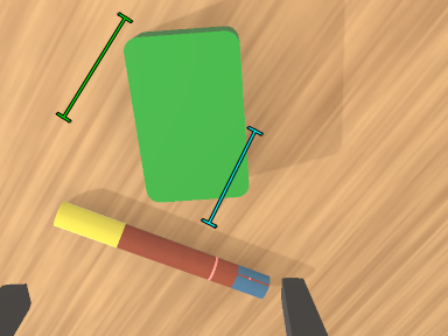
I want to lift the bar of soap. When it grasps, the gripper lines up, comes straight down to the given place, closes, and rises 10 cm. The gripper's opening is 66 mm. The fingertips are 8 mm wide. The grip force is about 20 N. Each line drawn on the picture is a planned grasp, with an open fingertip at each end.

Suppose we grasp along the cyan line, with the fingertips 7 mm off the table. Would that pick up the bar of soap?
No
